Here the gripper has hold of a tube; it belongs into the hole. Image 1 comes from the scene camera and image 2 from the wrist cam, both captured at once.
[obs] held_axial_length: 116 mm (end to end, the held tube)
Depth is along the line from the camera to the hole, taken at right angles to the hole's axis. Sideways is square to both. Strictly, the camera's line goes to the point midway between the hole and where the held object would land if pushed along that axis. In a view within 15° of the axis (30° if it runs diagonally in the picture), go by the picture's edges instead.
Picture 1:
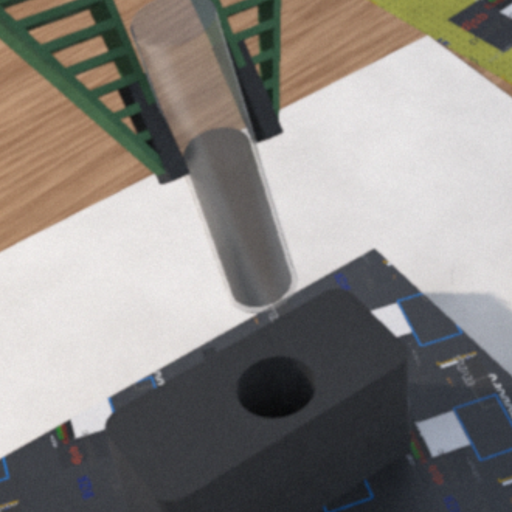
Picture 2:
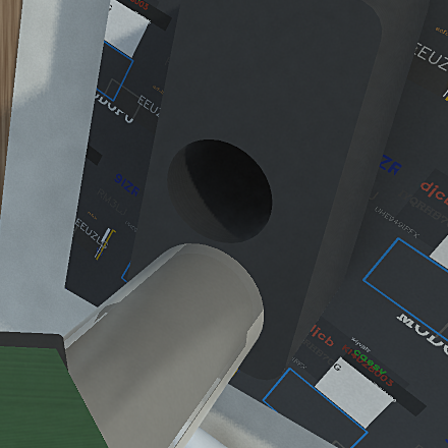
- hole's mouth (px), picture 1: (276, 386)
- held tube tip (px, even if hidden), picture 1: (262, 287)
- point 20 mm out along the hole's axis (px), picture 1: (271, 349)
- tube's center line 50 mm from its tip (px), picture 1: (227, 183)
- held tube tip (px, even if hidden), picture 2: (204, 298)
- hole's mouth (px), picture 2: (217, 191)
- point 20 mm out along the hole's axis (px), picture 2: (182, 218)
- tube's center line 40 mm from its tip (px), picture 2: (125, 386)
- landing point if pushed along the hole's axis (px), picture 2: (263, 239)
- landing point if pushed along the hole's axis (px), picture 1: (272, 353)

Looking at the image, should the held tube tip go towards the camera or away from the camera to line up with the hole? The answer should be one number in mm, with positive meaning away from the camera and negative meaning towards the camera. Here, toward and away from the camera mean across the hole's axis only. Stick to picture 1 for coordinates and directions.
-15.7
